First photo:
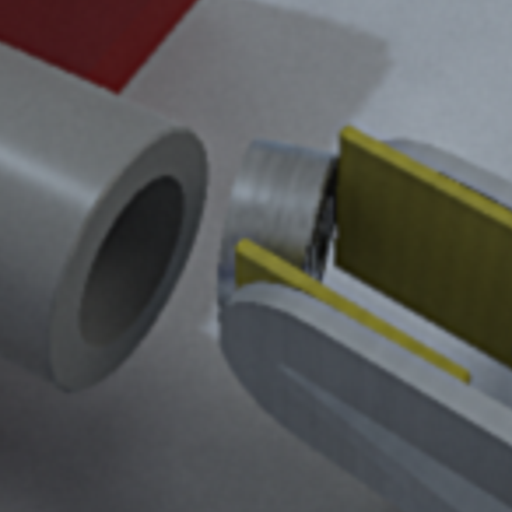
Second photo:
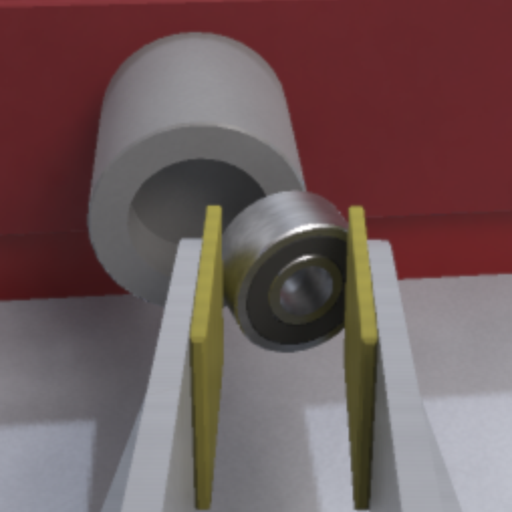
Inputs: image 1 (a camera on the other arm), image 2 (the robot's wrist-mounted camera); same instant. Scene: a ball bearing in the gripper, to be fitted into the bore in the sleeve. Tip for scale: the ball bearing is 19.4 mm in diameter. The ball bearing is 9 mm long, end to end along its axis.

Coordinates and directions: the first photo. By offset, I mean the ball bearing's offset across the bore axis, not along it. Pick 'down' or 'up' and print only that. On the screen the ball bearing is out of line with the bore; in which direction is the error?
up
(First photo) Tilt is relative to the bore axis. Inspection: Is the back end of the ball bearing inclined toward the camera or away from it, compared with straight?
The back end is inclined 8.3° away from the camera.
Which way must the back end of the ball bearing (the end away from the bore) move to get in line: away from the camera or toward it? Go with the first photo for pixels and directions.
Toward it
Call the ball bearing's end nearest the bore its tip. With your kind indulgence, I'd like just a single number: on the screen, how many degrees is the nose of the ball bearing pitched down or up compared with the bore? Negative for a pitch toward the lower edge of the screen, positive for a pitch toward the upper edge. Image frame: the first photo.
-13.6°
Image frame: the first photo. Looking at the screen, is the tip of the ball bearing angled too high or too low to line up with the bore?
Too low
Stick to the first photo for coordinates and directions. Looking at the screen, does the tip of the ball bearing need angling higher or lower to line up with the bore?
Higher
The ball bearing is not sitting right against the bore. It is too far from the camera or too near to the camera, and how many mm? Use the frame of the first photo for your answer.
Too far from the camera, by 7 mm.
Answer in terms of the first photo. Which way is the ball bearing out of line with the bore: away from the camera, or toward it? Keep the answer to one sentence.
It is out of line away from the camera.
